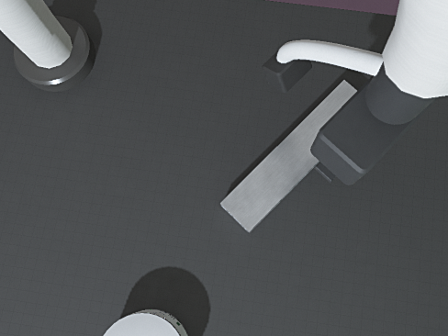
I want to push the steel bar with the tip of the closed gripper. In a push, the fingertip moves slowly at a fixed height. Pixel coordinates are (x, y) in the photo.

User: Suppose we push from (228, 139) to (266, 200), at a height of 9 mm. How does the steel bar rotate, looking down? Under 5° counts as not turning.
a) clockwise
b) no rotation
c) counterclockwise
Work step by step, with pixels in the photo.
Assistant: In the photo, it goes mostly down.
The center of mass is at (297, 155).
The push's line passes left of the center of mass.
Pushing down, left of the center of mass, turns it counterclockwise.
Answer: c
